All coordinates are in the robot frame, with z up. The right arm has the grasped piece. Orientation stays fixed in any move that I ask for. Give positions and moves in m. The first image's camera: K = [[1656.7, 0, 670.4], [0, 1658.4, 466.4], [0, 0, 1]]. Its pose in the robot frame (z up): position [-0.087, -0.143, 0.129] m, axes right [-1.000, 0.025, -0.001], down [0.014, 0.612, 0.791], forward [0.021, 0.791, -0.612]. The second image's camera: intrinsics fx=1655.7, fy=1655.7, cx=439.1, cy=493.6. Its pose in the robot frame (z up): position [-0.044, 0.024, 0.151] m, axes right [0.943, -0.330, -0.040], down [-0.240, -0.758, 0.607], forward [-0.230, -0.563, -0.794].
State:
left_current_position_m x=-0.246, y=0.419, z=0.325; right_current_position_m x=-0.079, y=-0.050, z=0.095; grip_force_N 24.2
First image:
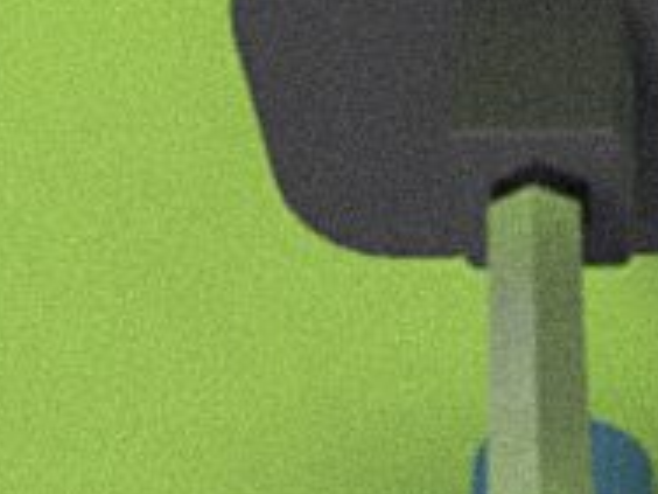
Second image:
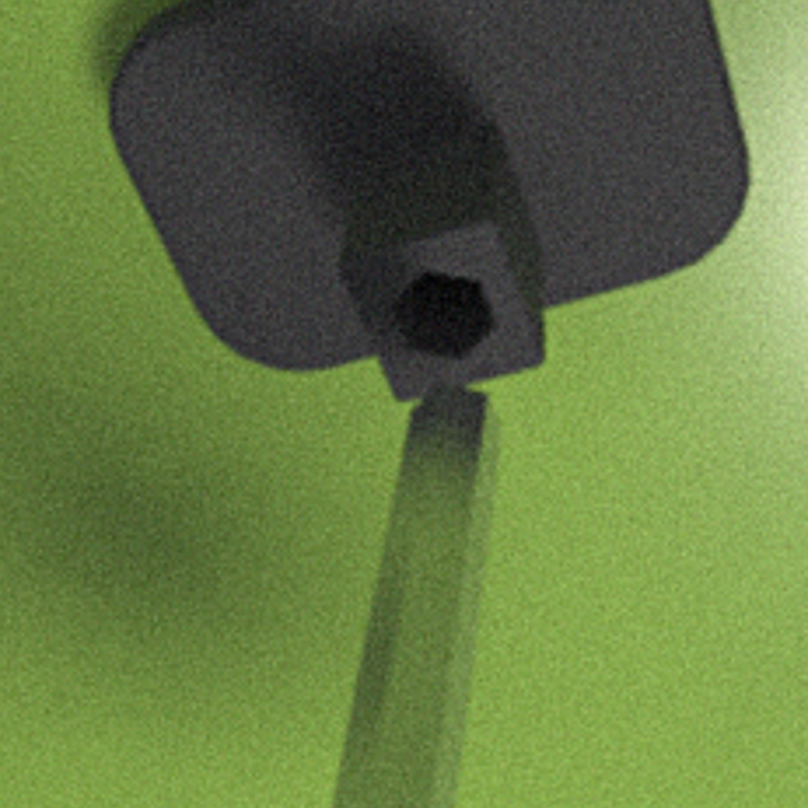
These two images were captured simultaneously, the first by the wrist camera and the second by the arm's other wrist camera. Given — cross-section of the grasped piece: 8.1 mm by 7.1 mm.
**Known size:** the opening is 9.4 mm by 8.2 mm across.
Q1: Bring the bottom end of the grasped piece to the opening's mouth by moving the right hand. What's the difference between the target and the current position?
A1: x=0.000, y=0.006, z=-0.008
